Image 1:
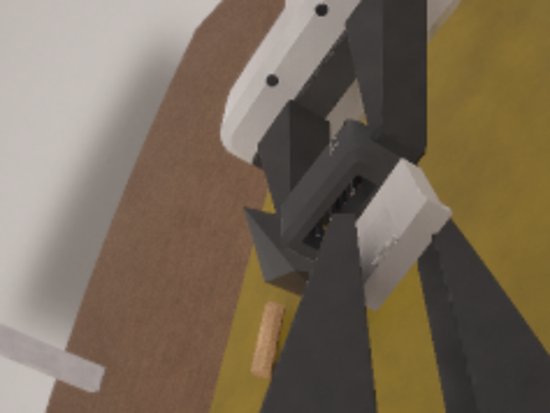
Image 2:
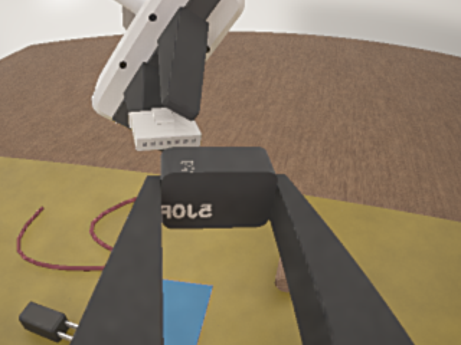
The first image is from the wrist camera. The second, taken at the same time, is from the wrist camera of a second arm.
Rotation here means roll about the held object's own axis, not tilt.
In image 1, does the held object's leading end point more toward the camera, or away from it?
away

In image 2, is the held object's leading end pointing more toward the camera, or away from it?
toward

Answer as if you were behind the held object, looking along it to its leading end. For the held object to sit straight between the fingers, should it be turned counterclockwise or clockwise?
counterclockwise
